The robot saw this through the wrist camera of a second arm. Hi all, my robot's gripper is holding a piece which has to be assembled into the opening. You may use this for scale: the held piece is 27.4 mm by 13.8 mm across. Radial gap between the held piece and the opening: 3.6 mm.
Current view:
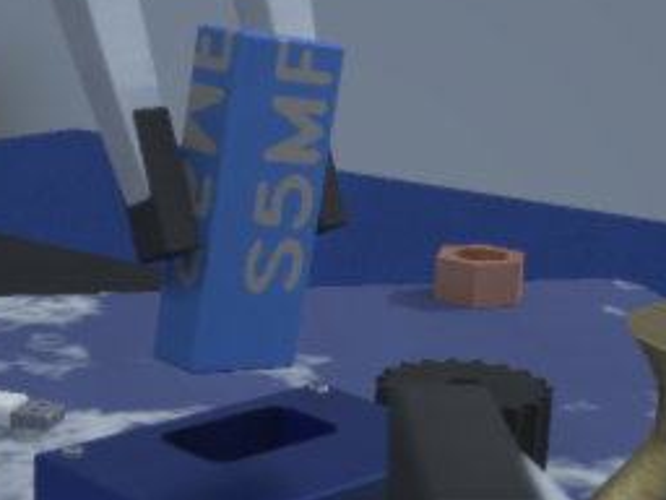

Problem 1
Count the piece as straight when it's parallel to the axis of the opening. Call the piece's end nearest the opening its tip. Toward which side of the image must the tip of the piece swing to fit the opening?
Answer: Right
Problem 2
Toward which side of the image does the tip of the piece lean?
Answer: Left
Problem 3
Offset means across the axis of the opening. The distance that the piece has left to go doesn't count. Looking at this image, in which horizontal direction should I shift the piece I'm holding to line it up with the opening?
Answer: To the right.
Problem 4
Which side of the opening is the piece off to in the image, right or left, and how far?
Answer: Left, 5.6 mm
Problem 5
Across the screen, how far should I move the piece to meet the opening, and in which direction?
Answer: 5.6 mm to the right
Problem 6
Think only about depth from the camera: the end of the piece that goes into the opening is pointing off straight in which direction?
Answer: Toward the camera
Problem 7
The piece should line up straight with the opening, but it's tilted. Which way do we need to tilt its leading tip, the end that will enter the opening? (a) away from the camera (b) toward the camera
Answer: a
